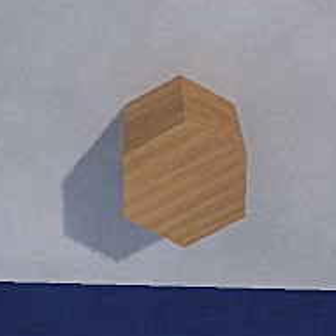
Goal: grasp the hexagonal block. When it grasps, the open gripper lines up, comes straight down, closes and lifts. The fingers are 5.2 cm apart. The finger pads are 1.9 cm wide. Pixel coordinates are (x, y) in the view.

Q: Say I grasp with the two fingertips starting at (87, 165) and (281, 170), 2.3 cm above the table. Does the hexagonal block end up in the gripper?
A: Yes
